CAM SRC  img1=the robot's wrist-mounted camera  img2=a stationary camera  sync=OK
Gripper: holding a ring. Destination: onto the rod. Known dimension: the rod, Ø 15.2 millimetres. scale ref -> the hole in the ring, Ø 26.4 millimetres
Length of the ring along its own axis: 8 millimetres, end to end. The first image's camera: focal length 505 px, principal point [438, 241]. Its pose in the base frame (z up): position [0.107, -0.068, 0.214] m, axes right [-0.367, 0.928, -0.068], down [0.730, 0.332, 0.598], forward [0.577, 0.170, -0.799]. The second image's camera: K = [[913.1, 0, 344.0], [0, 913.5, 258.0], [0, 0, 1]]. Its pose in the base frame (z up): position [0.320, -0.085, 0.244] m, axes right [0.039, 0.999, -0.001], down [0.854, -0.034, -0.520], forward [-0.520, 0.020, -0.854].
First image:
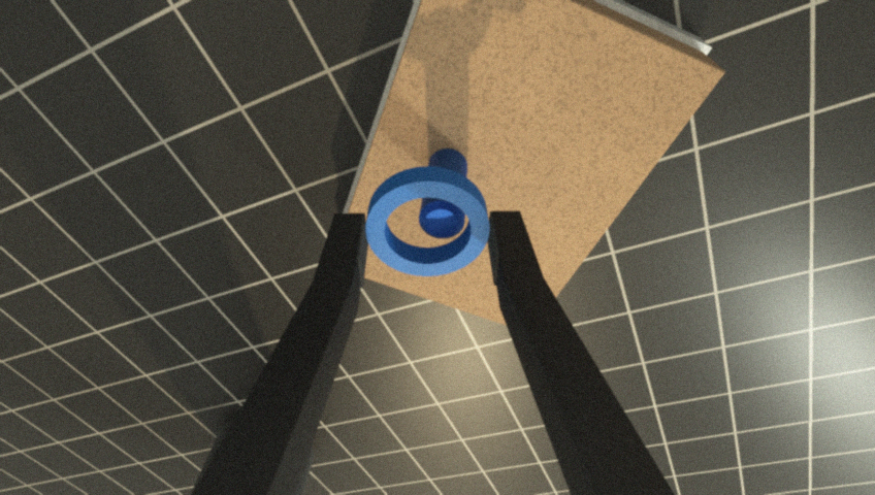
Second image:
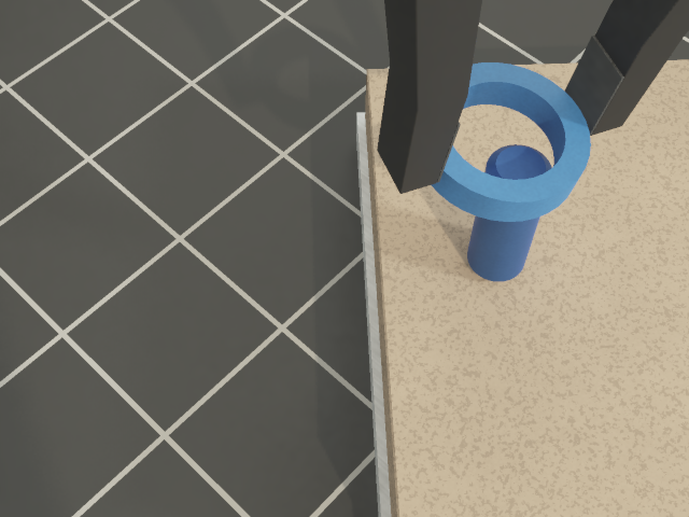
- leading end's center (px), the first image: [427, 216]
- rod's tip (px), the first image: [441, 223]
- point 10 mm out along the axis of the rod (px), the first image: [439, 242]
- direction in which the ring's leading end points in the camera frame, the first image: [-0.03, -0.66, 0.75]
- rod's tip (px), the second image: [520, 165]
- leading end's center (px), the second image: [496, 151]
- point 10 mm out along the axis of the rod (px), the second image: [528, 137]
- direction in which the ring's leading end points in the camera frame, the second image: [-0.12, 0.49, 0.86]
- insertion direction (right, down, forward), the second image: [0.00, 0.52, 0.85]
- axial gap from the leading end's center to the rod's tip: 2.4 mm
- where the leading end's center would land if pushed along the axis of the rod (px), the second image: [494, 157]
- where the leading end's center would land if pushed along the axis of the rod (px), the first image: [428, 212]
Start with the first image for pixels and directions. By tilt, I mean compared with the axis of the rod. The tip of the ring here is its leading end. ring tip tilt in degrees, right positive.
-6
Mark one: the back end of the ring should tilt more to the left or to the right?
left
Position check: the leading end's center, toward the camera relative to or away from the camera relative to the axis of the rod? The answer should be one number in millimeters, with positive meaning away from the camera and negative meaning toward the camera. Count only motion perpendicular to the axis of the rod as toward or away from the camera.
-3.8
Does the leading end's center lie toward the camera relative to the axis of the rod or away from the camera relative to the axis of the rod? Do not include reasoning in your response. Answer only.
toward
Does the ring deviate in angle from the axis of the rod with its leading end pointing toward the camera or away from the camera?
toward
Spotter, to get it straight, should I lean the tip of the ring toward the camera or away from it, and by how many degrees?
Away from the camera, 4°
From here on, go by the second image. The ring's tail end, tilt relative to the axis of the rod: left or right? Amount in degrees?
right, 7°
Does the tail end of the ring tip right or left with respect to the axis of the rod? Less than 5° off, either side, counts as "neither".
right
